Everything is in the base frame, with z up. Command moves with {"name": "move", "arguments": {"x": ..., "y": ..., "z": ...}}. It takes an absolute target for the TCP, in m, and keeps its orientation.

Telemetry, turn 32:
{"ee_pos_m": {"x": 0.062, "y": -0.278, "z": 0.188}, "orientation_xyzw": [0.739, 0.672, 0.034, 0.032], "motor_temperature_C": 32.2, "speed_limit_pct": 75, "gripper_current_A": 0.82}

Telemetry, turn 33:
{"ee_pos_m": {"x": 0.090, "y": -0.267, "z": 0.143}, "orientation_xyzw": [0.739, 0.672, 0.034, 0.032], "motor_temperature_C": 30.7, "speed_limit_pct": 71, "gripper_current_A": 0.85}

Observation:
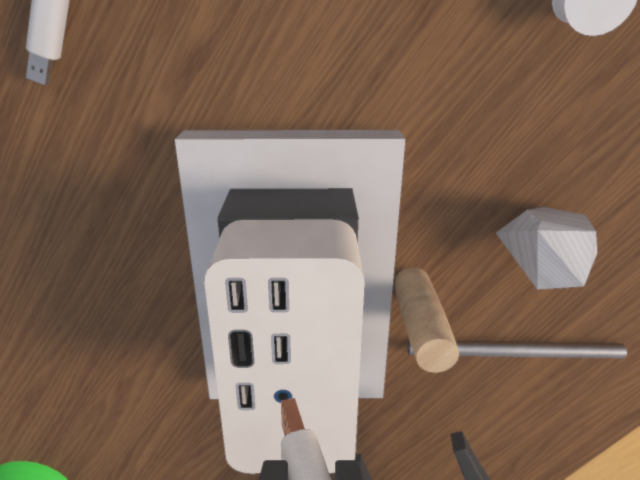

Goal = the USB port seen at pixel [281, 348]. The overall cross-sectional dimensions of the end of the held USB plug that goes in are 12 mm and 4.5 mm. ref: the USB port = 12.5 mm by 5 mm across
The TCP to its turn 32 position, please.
{"name": "move", "arguments": {"x": 0.062, "y": -0.278, "z": 0.188}}

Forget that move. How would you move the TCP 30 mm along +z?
{"name": "move", "arguments": {"x": 0.090, "y": -0.267, "z": 0.173}}

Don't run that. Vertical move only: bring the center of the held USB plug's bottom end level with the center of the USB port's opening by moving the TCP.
{"name": "move", "arguments": {"x": 0.090, "y": -0.267, "z": 0.107}}
